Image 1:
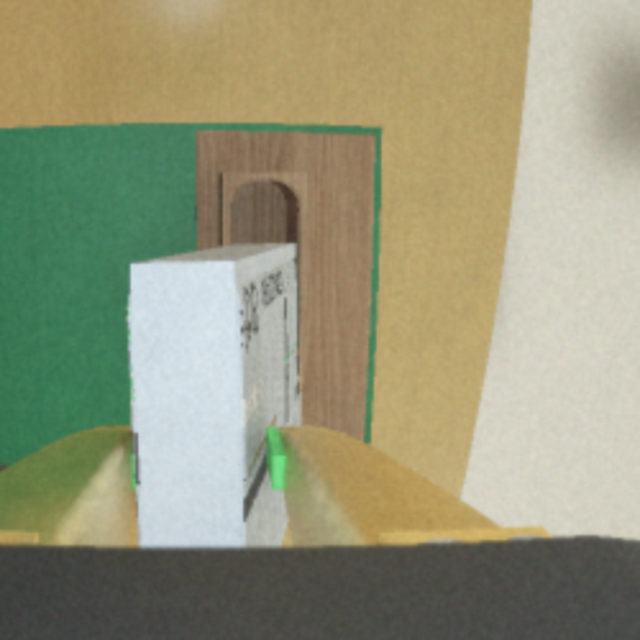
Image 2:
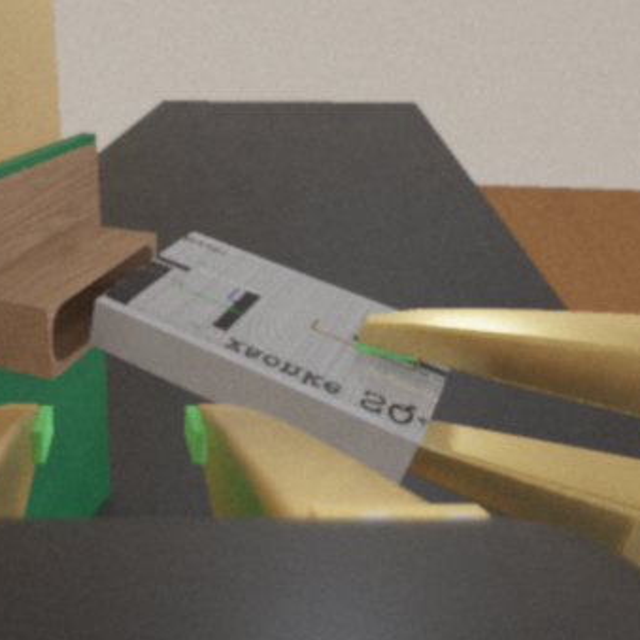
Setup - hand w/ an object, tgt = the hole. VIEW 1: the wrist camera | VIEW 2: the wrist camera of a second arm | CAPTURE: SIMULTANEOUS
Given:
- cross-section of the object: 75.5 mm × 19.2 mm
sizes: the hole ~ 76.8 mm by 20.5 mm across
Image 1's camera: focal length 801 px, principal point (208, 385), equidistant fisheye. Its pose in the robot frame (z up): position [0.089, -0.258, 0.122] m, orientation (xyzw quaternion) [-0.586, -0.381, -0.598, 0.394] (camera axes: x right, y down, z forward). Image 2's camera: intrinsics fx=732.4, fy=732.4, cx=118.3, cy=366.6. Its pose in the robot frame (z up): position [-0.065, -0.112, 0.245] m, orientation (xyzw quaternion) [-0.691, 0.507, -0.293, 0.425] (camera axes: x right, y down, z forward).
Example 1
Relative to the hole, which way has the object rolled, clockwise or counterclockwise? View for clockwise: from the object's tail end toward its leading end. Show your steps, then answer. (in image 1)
Across its leading end, its midline runs from (236, 370) to (300, 371)
Matched to the hole, that would run from (236, 369) to (300, 372)
So it's rolled about 2° counterclockwise
Final answer: counterclockwise
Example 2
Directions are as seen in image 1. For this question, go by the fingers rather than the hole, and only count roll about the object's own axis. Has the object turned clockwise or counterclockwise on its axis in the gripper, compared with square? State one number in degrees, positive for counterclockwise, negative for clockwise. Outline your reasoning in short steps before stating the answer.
Across its leading end, its midline runs from (236, 370) to (300, 371)
Square in the fingers, that would run from (236, 369) to (300, 372)
So it's rolled about 2° counterclockwise
Final answer: +2
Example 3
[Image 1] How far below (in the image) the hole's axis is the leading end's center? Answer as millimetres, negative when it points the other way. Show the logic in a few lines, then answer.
Leading end at (268, 370), hole at (263, 308)
Gap along the axis ≈ 6.0 mm
Pushed straight in, it lands at (266, 366)
Its miss has a component of 58.3 px down in the image
Scale that way ≈ 3.24 px/mm
Offset = 58.3 / 3.24 = 18.0 mm
Final answer: +18.0
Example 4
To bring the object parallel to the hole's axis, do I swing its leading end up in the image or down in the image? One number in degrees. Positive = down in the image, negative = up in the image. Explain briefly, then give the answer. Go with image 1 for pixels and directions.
Leading end at (268, 370)
50 mm back along its center line: (242, 409)
If it were straight, that would be at (288, 421)
The difference has a component of 10.4 px up in the image
At about 4.02 px/mm, that's 10.4 / 4.02 = 2.6 mm
Its tail end leans asin(2.6 / 50) = 3° that way, so its leading end points down in the image
Final answer: -3
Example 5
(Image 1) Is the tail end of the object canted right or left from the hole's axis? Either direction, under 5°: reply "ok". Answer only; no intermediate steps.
left
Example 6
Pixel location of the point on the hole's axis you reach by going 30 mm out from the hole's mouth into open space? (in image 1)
(274, 326)
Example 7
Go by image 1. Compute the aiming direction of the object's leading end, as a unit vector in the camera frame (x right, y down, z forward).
[0.20, -0.20, 0.96]
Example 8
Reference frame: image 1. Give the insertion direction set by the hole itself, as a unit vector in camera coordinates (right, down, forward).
[-0.02, -0.26, 0.97]
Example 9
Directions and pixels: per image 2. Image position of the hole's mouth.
(109, 299)
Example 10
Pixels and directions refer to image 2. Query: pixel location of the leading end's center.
(146, 282)
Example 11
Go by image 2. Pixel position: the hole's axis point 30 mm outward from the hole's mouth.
(187, 313)
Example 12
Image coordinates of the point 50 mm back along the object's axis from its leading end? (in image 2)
(269, 334)
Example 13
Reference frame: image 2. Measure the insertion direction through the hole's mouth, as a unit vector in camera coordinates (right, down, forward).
[-0.89, -0.19, 0.41]
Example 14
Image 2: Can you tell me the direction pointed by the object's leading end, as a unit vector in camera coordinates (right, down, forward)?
[-0.85, -0.40, 0.34]
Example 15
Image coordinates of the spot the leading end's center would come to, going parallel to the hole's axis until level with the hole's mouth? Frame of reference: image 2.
(131, 280)
